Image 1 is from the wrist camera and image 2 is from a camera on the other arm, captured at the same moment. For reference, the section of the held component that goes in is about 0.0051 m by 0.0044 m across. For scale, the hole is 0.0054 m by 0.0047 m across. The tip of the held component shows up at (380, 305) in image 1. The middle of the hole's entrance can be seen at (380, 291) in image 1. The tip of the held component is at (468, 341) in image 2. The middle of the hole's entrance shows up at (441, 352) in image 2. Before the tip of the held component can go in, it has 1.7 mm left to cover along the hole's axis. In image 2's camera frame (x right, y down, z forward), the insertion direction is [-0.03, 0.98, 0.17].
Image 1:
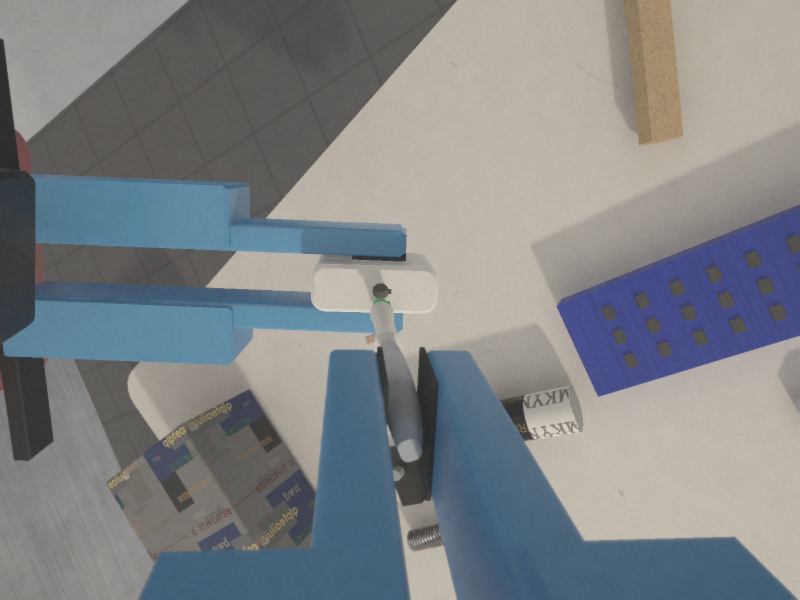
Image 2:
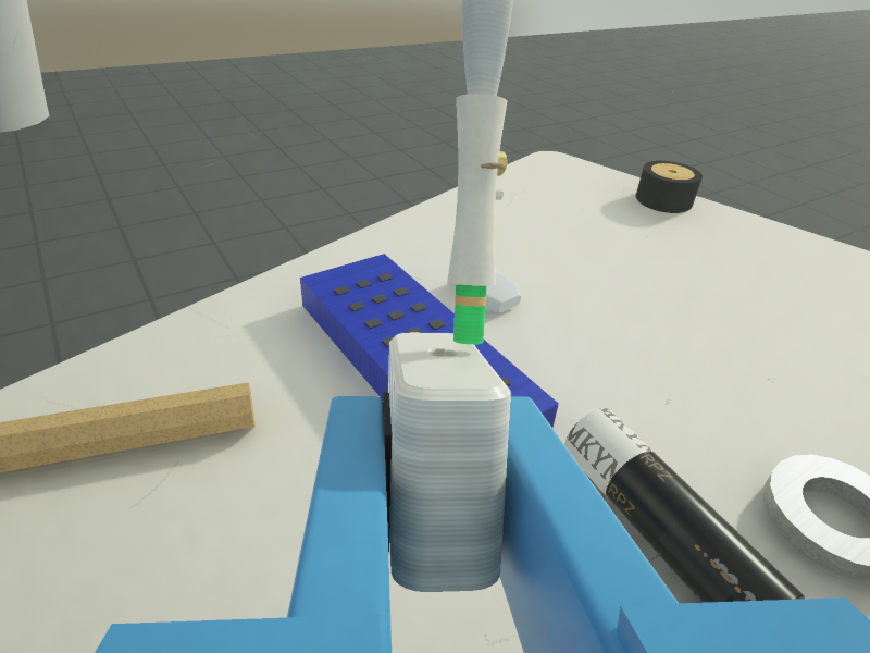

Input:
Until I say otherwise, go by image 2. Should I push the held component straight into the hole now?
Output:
Not yet. Turn the held component 22 deg clockwise, as seen from its back end. Move the held component 4 mm left and 1 mm toward the camera. Then slide it straight in.
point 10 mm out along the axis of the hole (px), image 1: (381, 299)
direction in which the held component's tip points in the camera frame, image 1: [-0.09, -0.26, 0.96]
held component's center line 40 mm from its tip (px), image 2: (484, 54)
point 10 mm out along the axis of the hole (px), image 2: (444, 284)
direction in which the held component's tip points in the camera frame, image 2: [-0.05, 0.99, 0.14]
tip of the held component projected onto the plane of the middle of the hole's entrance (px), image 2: (467, 353)
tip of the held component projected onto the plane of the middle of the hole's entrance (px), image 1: (380, 304)
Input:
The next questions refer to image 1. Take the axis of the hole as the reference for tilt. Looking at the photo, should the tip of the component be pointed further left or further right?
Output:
It should be pointed further right.
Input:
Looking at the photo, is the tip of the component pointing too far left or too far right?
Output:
It's pointing too far left.
